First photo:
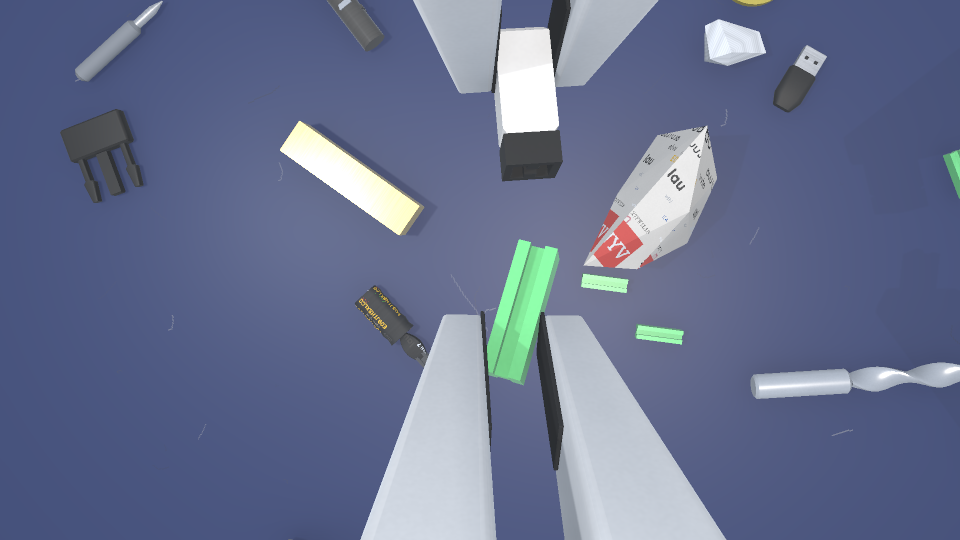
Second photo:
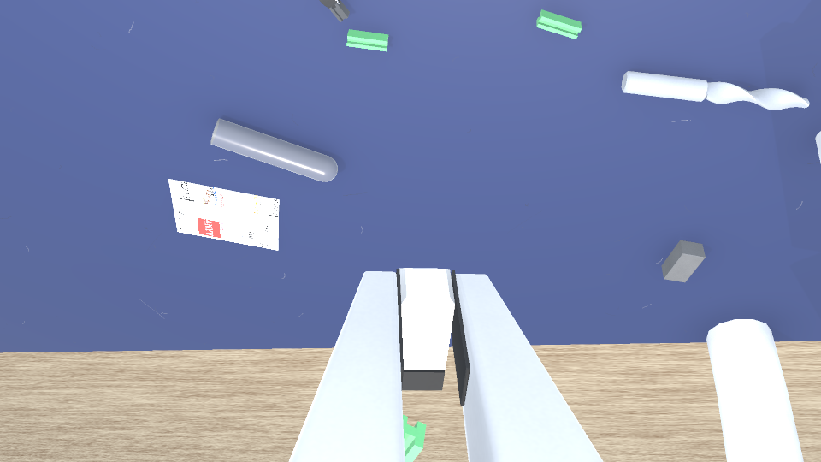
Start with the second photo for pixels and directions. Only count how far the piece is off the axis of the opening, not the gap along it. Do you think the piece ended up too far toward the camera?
Yes
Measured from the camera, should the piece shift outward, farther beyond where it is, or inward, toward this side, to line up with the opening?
Outward
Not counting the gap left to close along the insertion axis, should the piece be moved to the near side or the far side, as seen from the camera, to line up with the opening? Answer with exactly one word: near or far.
far
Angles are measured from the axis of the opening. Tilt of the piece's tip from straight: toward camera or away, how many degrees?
Away, 5°
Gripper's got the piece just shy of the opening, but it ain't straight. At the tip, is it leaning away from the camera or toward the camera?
Away
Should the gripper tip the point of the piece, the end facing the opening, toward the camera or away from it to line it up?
Toward the camera
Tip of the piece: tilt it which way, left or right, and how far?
21° to the left
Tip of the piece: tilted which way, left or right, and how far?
21° to the right
